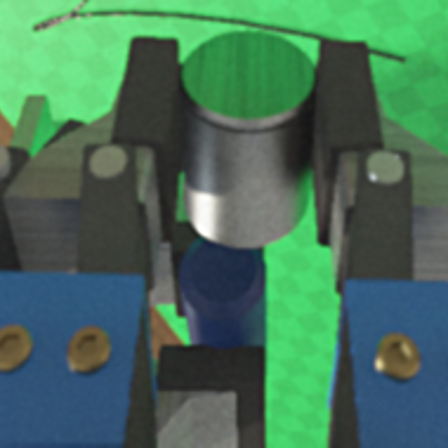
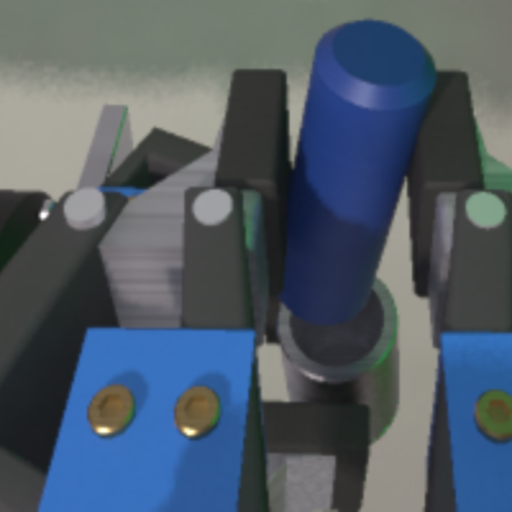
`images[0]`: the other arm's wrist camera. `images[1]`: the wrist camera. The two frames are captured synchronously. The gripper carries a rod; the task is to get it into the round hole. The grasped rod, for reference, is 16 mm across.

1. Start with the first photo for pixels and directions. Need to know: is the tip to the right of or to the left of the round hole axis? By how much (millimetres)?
left, 3.9 mm
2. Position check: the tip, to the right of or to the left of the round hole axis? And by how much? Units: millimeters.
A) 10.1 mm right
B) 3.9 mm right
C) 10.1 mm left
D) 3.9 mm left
D
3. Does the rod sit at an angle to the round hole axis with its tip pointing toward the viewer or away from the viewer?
toward
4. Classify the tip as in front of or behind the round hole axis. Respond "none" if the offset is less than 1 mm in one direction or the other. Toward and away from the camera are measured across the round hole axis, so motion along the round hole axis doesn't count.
in front
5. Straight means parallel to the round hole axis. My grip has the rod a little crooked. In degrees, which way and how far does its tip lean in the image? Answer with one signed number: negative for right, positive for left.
2°
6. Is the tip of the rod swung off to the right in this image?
No.
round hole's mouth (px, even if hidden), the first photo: (246, 193)
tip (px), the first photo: (223, 267)
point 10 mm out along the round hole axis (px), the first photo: (245, 233)
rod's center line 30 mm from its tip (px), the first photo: (228, 333)
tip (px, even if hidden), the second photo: (320, 283)
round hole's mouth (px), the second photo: (336, 318)
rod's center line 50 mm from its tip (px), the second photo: (376, 57)
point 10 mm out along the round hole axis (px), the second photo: (333, 286)
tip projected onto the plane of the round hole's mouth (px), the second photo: (327, 340)
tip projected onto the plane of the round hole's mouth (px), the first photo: (222, 200)
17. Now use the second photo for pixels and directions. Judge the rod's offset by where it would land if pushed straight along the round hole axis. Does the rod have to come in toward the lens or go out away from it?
out
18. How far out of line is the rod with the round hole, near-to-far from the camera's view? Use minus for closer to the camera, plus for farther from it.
-3.7 mm
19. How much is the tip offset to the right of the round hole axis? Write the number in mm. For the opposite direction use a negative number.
-2.0
